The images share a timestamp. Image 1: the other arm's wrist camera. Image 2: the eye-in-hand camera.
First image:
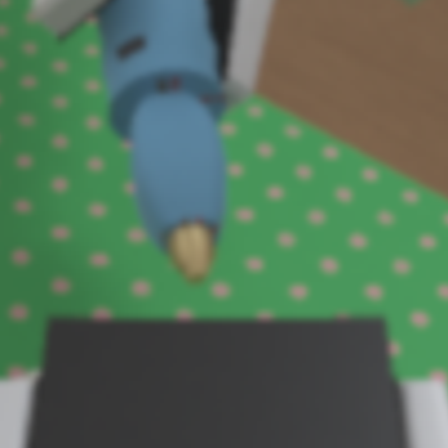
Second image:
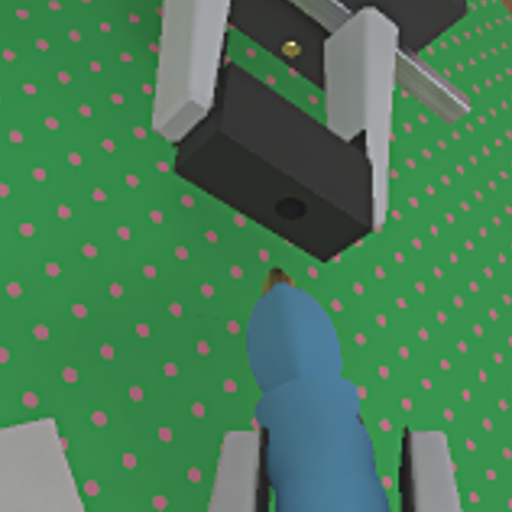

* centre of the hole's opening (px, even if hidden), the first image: (189,352)
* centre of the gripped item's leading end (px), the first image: (196,279)
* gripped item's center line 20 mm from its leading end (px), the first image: (174,153)
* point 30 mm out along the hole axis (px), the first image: (193,171)
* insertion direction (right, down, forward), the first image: [-0.01, 0.62, -0.78]
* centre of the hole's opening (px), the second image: (291,209)
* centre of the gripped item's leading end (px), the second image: (275,271)
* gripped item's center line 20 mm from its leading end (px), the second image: (297,364)
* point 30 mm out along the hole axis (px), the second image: (284,343)
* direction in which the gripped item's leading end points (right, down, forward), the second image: [-0.20, -0.71, 0.67]
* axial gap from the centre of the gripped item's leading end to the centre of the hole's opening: 14 mm
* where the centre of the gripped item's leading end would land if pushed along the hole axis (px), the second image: (278,215)
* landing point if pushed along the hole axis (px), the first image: (195,367)

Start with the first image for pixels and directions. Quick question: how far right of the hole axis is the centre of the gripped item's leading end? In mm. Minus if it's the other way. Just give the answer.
1

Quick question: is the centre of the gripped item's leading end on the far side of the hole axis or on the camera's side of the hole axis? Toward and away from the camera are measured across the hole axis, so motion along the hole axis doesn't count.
far side

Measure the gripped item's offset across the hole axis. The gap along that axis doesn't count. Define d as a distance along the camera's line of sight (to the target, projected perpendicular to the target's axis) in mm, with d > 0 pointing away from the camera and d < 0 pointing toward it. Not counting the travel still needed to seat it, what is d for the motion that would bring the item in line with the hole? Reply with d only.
-3

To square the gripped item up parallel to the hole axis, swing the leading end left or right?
left

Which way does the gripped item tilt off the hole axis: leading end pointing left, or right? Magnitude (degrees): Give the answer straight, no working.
9° right

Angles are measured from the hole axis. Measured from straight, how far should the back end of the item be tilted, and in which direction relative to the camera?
9°, away from the camera

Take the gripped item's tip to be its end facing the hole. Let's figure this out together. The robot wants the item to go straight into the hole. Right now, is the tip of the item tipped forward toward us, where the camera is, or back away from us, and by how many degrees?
Back away from us, 9 degrees.
